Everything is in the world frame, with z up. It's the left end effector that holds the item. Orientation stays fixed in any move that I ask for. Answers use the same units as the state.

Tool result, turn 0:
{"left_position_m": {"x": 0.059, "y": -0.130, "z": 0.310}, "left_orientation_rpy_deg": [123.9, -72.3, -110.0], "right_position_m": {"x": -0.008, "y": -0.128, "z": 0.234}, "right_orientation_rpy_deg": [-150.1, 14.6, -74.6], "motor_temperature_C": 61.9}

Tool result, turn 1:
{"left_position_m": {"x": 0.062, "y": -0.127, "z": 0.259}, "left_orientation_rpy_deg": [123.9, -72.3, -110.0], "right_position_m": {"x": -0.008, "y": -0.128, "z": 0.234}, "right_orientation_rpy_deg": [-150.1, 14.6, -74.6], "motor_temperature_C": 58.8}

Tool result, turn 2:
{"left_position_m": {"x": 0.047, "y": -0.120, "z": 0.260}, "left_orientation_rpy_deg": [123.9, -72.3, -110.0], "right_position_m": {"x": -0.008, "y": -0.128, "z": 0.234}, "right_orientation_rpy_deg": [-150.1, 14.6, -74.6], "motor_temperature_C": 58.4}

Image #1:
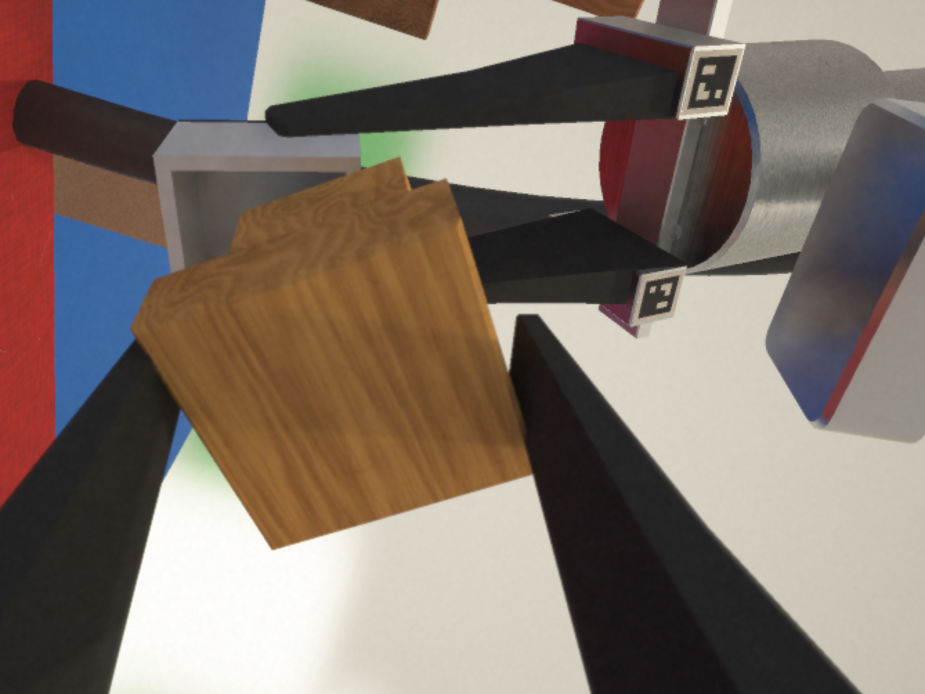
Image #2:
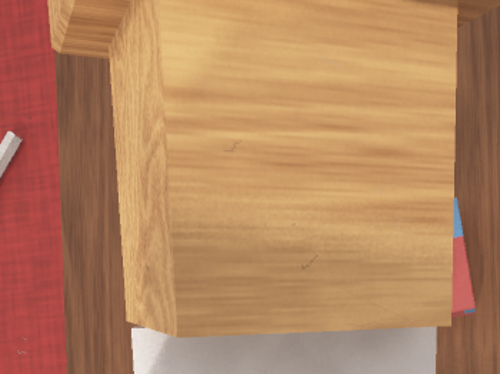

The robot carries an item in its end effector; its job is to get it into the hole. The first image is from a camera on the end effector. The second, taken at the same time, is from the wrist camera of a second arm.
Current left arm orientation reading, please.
[123.9, -72.3, -110.0]

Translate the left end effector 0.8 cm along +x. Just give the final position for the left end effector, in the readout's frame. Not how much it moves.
{"x": 0.055, "y": -0.120, "z": 0.260}

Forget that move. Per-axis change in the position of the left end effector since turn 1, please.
{"x": -0.015, "y": 0.007, "z": 0.001}
